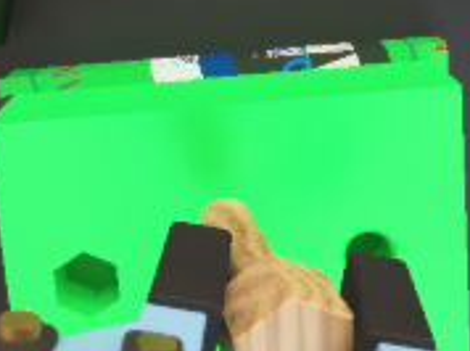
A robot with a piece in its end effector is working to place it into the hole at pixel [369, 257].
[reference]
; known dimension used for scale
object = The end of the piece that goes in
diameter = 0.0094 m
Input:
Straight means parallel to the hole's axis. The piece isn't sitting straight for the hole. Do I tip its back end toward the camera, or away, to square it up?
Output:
Toward
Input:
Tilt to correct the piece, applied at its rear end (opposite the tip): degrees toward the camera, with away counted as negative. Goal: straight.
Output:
5.5°
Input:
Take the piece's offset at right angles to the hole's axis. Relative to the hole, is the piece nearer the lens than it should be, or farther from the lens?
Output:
Nearer
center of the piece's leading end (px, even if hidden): (223, 219)
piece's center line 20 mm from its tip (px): (249, 268)
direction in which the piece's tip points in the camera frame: [-0.29, -0.23, 0.93]
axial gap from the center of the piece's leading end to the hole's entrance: 0.0066 m
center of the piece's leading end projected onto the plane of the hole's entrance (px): (223, 207)
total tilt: 12.2°
